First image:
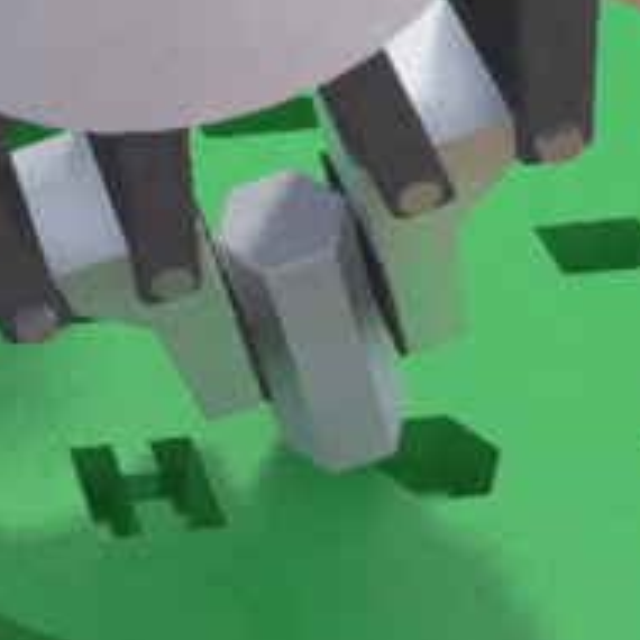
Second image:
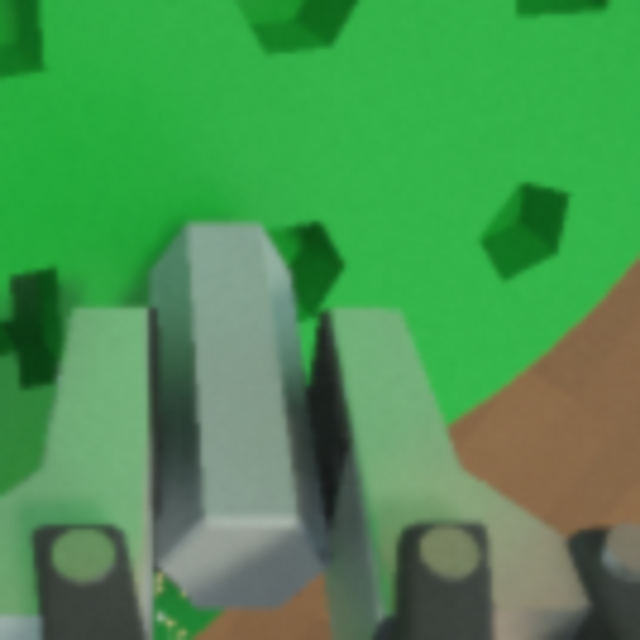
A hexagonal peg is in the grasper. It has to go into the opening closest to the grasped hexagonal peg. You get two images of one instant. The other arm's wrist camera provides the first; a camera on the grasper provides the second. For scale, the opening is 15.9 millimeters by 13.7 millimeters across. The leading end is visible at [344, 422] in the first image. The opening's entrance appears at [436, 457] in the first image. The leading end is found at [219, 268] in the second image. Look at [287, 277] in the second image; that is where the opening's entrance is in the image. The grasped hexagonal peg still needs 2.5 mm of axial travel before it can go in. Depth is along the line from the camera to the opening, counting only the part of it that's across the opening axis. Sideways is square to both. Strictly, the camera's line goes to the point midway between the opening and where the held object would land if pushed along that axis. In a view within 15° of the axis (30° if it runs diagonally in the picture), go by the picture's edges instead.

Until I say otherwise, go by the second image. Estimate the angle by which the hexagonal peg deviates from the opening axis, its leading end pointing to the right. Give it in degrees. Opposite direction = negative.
+21

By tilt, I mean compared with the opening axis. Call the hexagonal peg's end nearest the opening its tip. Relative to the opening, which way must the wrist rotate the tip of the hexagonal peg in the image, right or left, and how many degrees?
Left, 21 degrees

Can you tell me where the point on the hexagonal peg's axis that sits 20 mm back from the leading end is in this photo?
[231, 400]

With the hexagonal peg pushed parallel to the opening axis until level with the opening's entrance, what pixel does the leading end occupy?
[211, 257]

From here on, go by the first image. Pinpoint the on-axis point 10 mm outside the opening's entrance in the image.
[446, 394]

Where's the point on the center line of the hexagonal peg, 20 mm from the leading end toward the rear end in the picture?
[313, 325]

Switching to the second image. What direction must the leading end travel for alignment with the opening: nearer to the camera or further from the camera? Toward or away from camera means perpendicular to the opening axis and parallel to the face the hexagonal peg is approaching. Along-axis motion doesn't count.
Further

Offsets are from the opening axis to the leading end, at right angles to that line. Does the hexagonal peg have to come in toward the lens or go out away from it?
out

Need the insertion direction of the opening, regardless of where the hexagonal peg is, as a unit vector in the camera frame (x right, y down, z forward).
[-0.33, -0.60, 0.72]

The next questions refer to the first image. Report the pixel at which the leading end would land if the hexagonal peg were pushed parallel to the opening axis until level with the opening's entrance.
[342, 438]

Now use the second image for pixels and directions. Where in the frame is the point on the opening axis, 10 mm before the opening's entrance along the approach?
[326, 322]

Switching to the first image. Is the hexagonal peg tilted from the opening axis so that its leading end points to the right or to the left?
Right
